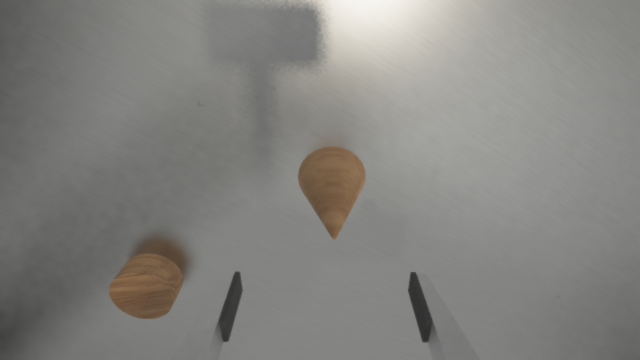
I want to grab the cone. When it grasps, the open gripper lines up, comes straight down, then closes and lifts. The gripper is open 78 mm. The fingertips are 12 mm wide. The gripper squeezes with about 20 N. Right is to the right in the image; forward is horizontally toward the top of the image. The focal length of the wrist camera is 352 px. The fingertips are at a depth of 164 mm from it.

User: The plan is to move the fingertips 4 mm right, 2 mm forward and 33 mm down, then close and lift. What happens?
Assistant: It's held firmly, and lifts cleanly.

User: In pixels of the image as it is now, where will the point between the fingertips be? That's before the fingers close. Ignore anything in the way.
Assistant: (332, 235)

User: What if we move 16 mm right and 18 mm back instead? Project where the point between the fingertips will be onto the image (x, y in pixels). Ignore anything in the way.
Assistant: (357, 309)

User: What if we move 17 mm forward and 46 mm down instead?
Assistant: (325, 199)

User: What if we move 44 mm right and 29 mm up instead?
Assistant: (436, 334)

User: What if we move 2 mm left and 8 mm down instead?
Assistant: (321, 269)
